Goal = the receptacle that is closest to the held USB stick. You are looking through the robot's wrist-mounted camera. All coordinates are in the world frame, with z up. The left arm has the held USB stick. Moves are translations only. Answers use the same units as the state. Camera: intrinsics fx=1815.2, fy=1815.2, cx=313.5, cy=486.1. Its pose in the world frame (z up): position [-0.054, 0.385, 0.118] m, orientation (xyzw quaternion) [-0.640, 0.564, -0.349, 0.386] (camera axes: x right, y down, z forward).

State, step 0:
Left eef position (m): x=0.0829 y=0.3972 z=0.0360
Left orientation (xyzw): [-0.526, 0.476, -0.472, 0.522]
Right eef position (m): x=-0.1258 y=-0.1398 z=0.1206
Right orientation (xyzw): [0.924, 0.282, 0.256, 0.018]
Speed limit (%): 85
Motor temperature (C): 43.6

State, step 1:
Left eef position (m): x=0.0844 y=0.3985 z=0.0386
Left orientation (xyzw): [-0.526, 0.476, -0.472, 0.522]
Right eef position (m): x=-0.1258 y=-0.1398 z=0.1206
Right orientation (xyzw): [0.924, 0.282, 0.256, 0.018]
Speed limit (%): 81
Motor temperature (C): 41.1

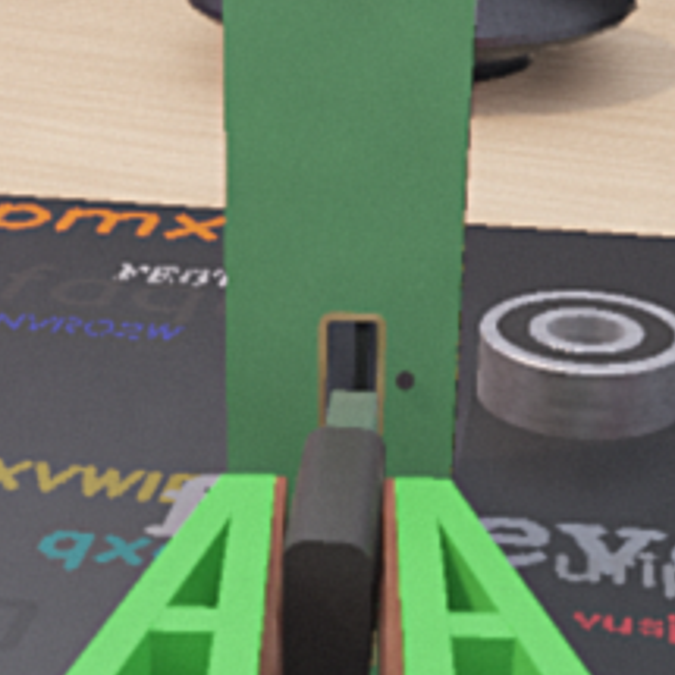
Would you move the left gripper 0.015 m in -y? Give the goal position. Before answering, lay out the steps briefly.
Now at x=0.0844 y=0.3985 z=0.0386
Move by x=0.0000 y=-0.0150 z=0.0000
x: 0.0844 + 0.0000 = 0.0844
y: 0.3985 - 0.0150 = 0.3835
z: 0.0386 + 0.0000 = 0.0386
Answer: x=0.0844 y=0.3835 z=0.0386
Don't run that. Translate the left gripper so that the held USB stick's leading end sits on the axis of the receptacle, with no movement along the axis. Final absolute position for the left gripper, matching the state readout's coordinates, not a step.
x=0.0844 y=0.3990 z=0.0411
